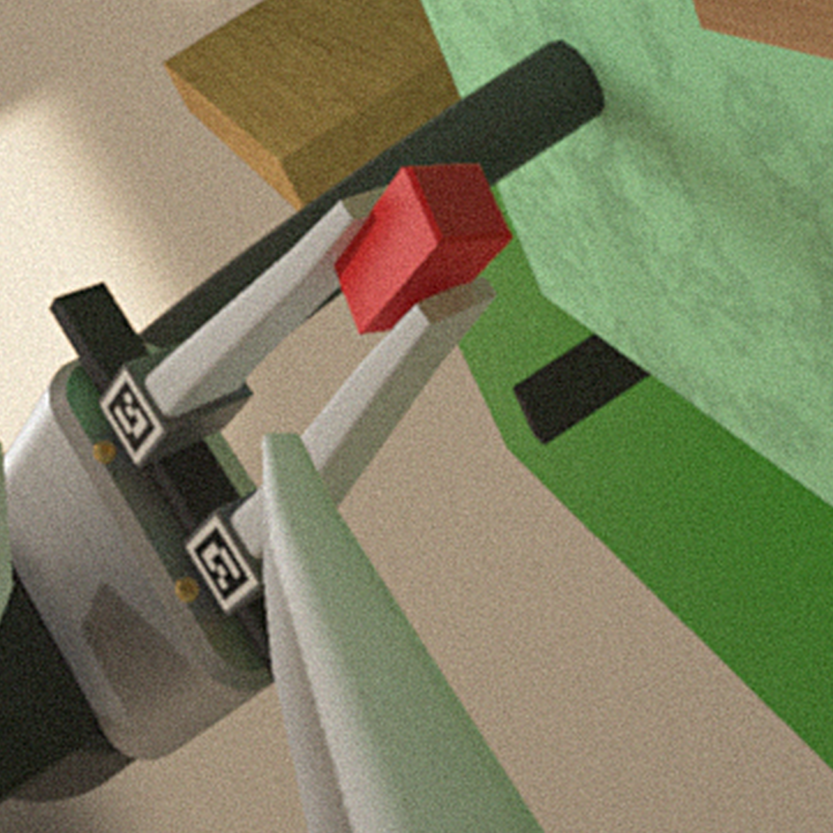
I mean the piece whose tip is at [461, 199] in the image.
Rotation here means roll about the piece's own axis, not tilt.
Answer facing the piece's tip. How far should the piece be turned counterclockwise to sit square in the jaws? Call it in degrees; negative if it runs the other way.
16.7

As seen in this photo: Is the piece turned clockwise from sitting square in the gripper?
Yes

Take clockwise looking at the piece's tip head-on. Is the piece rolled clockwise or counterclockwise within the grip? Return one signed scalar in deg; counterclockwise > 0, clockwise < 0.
-16.7
